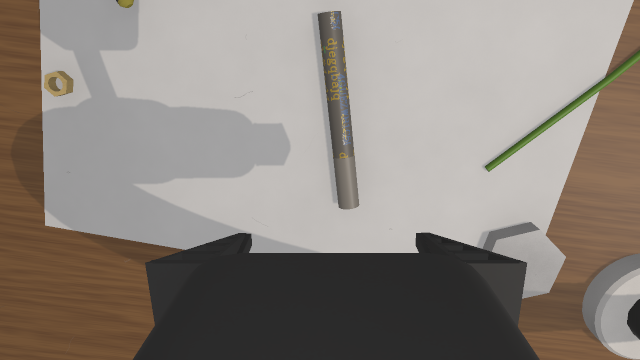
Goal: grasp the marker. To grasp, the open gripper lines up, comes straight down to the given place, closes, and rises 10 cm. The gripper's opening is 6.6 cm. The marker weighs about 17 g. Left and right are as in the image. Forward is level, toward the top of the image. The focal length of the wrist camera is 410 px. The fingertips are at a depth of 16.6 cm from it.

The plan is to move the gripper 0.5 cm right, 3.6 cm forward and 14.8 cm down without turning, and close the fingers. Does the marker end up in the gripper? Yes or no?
Yes
